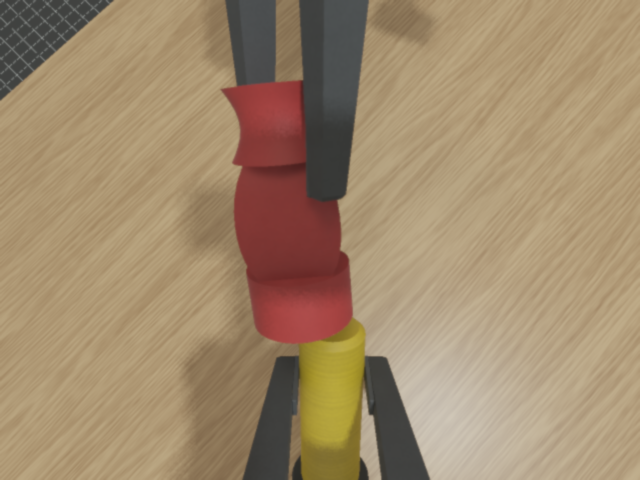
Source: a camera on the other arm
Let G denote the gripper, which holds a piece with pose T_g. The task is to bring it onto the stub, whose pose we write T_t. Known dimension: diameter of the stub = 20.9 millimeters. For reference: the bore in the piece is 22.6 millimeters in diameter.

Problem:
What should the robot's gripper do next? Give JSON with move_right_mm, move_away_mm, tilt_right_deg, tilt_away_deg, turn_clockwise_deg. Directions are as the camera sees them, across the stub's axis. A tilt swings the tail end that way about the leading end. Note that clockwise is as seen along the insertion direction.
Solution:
{"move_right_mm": 8.6, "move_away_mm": 2.5, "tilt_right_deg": 5, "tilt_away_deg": -2, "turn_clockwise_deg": 0}
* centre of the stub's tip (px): (332, 325)
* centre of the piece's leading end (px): (303, 315)
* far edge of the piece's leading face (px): (305, 292)
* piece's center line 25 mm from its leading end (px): (294, 236)
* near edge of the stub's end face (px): (333, 342)
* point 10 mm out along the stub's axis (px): (332, 297)
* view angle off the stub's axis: 57°
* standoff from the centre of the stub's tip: 5 mm
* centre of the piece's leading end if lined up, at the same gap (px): (332, 311)
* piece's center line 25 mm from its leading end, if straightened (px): (302, 237)
